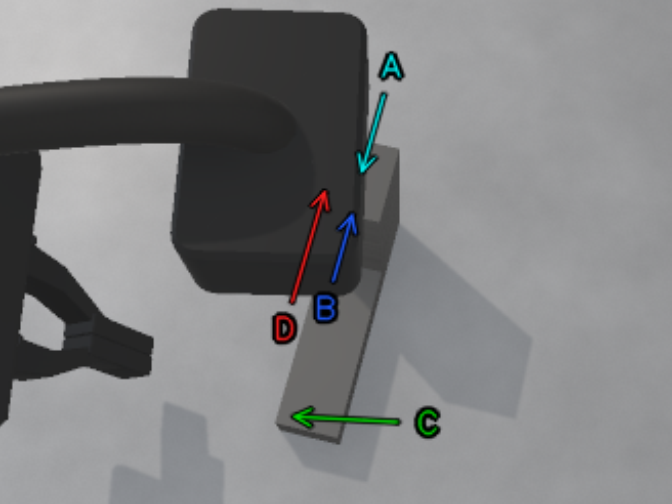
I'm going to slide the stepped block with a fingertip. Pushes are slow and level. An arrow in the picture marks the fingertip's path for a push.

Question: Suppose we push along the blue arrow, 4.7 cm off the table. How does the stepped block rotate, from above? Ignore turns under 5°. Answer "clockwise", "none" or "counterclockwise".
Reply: none
